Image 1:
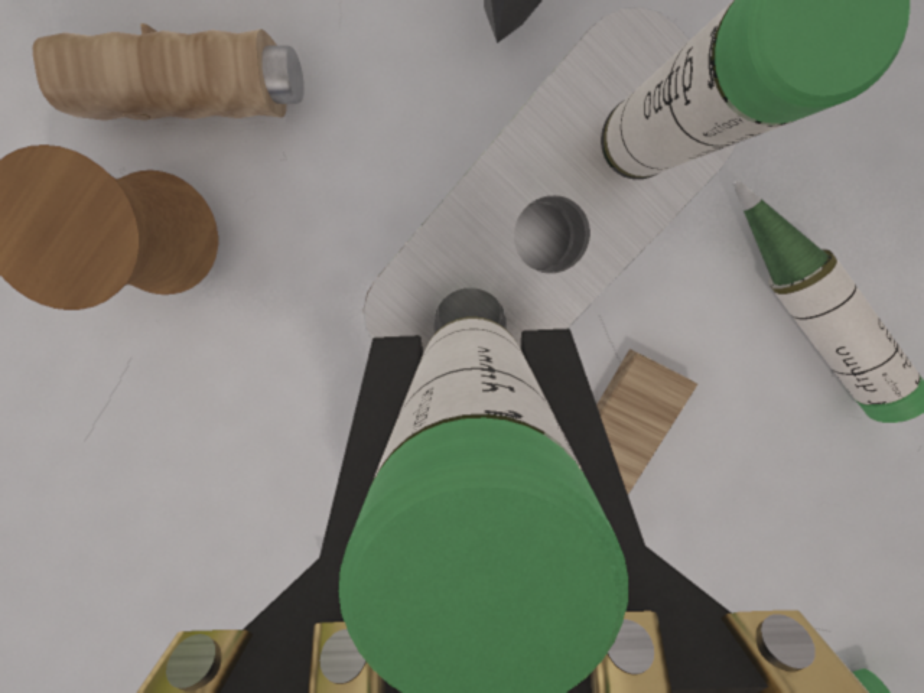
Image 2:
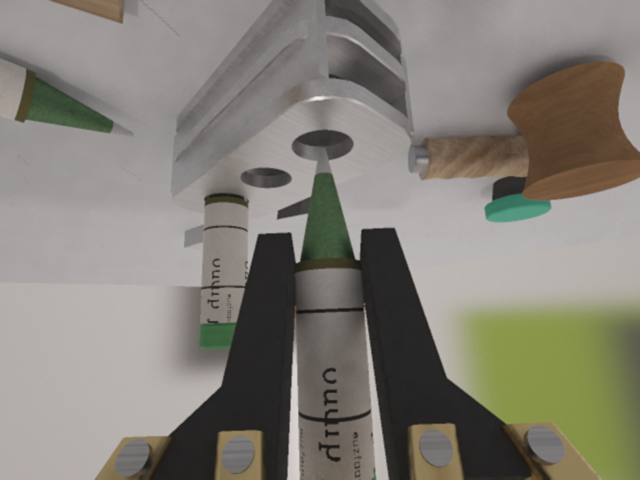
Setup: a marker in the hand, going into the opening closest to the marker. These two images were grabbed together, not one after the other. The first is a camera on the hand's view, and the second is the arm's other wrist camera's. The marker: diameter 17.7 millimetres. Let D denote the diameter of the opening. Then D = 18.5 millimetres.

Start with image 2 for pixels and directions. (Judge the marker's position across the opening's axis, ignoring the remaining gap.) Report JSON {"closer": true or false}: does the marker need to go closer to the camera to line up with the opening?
{"closer": false}
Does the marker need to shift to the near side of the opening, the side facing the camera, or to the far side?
far
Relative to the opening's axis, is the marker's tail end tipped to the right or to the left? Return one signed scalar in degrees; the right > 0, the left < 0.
0
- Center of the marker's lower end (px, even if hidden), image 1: (470, 332)
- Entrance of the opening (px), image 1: (470, 324)
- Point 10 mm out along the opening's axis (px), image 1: (470, 331)
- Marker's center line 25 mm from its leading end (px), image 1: (472, 355)
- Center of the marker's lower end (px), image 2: (322, 149)
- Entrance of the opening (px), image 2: (322, 146)
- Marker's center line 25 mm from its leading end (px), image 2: (326, 233)
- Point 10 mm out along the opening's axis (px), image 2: (324, 178)
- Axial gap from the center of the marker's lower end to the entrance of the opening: 1.8 mm
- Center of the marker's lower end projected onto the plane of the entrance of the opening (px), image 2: (322, 143)
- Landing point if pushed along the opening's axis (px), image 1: (470, 331)
